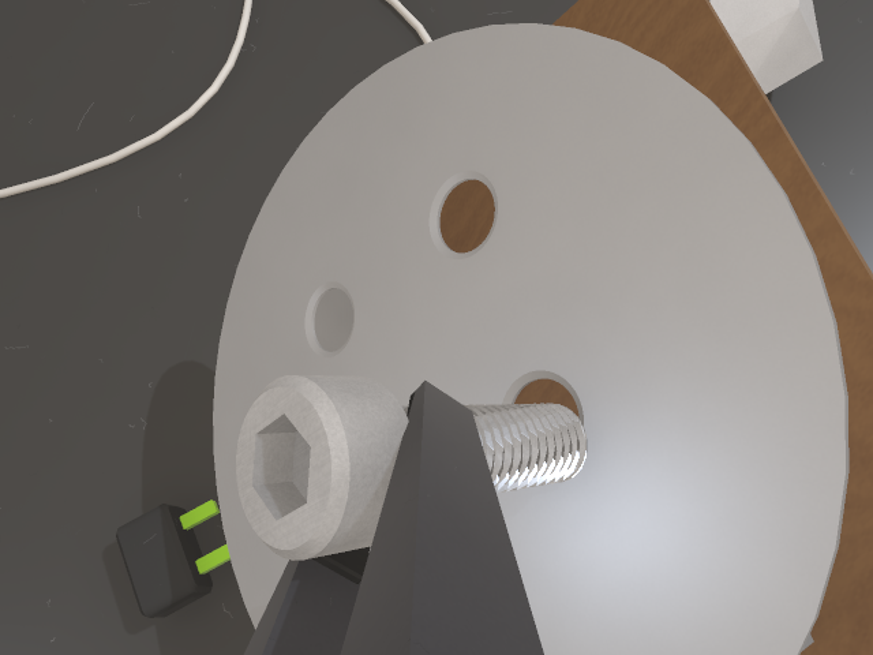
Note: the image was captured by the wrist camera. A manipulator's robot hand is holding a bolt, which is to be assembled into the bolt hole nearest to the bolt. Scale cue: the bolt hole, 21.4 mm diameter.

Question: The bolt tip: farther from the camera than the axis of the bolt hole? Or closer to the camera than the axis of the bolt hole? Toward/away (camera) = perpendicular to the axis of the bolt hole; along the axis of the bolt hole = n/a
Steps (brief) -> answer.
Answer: Leading end at (554, 442), bolt hole at (540, 420)
Gap along the axis ≈ 0.4 mm
Pushed straight in, it lands at (555, 442)
Its miss has a component of 14.2 px closer to the camera
Scale that way ≈ 3.36 px/mm
Offset = 14.2 / 3.36 = 4.2 mm
So: Closer

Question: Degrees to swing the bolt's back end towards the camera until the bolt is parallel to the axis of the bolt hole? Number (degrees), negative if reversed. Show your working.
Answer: If it were straight, the bolt would be seen about 33° from end-on
It's seen about 34° from end-on
Its back end leans 34 - 33 = 1° farther from the camera, so its leading end points closer to the camera
So: 1

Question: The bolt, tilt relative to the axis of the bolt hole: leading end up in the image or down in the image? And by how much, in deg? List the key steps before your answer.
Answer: Leading end at (554, 442)
50 mm back along its center line: (413, 455)
If it were straight, that would be at (416, 451)
The difference has a component of 3.5 px down in the image
At about 5.1 px/mm, that's 3.5 / 5.1 = 0.7 mm
Its back end leans asin(0.7 / 50) = 1° that way, so its leading end points up in the image
So: Up, 1°

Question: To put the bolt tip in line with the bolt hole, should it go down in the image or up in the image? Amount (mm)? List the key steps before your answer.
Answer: Leading end at (554, 442), bolt hole at (540, 420)
Gap along the axis ≈ 0.4 mm
Pushed straight in, it lands at (555, 442)
Its miss has a component of 22.7 px down in the image
Scale that way ≈ 4.03 px/mm
Offset = 22.7 / 4.03 = 5.6 mm
So: Up, 5.6 mm
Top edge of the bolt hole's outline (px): (537, 378)
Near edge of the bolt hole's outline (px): (576, 418)
